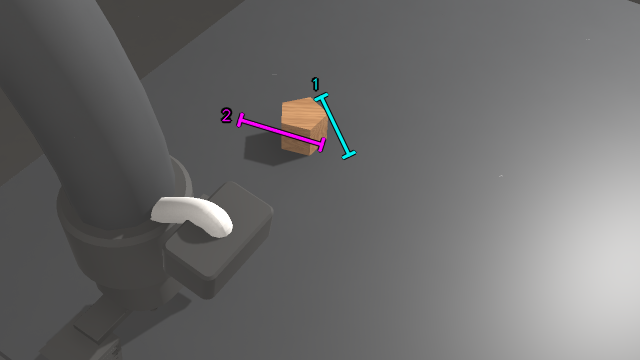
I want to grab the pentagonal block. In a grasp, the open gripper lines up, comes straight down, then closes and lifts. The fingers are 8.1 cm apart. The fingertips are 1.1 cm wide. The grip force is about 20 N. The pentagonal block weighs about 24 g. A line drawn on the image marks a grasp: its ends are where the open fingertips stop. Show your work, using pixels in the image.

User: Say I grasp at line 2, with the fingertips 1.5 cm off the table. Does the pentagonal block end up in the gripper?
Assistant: Open fingertips: [240, 119] and [321, 144]
Way in: clear.
The fingers overlap it by 1.8 cm from their tips.
Width at the pads: 3.2 cm
Once gripped, the pads press on it about 20° from head-on.
Weight: about 24 g
Center of mass: [302, 126], 1.5 cm horizontally from the middle of where it's gripped
The pads can hold that.
Answer: Yes
